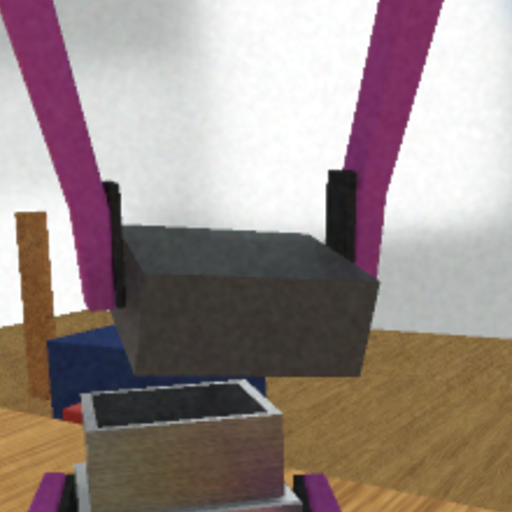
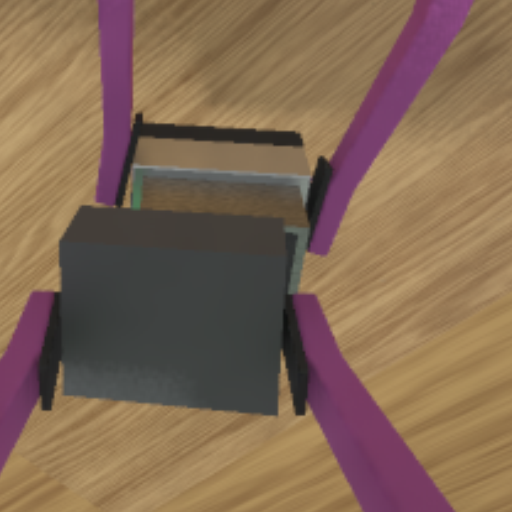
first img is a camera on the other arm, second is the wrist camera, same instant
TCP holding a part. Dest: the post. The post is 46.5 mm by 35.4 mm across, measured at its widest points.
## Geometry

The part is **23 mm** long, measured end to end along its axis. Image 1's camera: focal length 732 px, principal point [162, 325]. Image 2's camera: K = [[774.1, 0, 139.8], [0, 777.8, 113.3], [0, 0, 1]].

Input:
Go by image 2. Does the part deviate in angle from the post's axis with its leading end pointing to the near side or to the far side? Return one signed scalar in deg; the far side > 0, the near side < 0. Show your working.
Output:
Leading end at [179, 283]
20 mm back along its center line: [170, 323]
If it were straight, that would be at [179, 340]
The difference has a component of 14.7 px to the near side
At about 3.22 px/mm, that's 14.7 / 3.22 = 4.6 mm
Its tail end leans asin(4.6 / 20) = 13° that way, so its leading end points to the far side
Final answer: 13

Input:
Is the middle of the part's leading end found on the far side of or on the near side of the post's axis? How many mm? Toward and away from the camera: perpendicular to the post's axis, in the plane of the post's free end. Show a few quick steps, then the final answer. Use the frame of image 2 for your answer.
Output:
Image 2: leading end at [179, 283], post at [218, 273]
Image 1: leading end at [225, 340], post at [174, 402]
Let g be the gap along the axis, d the offset away from image 2's camera, and s the offset to the right in image 2
s ≈ -10.7 mm
In image 2 it looks 2.1 mm out along the axis: 0.64 g + 0.77 d + 0.03 s = 2.1
In image 1 it looks 14.3 mm out along the axis: 0.96 g + 0.26 d - 0.07 s = 14.3
Solving: g = 17.1 mm, d = -11.1 mm
Final answer: 11.1 mm to the near side

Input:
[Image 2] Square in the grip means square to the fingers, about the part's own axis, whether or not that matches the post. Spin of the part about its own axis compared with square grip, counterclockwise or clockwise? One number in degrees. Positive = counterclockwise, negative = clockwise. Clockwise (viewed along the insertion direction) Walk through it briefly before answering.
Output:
Across its leading end, its midline runs from [82, 276] to [279, 291]
Square in the fingers, that would run from [82, 277] to [279, 290]
So it's rolled about 1° clockwise
Final answer: -1

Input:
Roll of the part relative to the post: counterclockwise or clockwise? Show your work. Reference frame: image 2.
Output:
Across its leading end, its midline runs from [82, 276] to [279, 291]
Matched to the post, that would run from [82, 270] to [279, 297]
So it's rolled about 4° counterclockwise
Final answer: counterclockwise

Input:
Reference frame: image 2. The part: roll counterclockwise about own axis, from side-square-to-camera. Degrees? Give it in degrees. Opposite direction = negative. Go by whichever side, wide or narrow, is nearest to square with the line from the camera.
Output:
10

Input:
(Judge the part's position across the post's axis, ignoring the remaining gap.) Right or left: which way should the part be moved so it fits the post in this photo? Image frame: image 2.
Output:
right

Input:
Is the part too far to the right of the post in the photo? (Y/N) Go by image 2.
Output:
N

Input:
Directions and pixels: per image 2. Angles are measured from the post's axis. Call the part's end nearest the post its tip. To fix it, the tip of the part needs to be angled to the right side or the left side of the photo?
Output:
It needs to be angled to the left side.

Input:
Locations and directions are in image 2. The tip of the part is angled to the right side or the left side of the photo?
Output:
It is angled to the right side.
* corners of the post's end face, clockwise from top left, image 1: [80, 393], [244, 379], [282, 413], [85, 431]
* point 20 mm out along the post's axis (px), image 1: [170, 325]
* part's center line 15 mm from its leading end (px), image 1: [233, 281]
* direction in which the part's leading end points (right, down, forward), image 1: [-0.10, 0.93, 0.35]
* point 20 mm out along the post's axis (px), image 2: [222, 323]
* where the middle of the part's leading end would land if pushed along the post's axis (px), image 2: [179, 243]
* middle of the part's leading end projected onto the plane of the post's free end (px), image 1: [227, 408]

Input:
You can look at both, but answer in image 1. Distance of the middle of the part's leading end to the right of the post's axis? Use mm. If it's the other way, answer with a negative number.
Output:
13.4

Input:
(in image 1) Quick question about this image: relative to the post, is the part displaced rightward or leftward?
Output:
It's displaced rightward.

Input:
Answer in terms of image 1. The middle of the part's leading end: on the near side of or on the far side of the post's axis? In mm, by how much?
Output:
7.3 mm to the near side

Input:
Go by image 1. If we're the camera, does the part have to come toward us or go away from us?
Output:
away from us
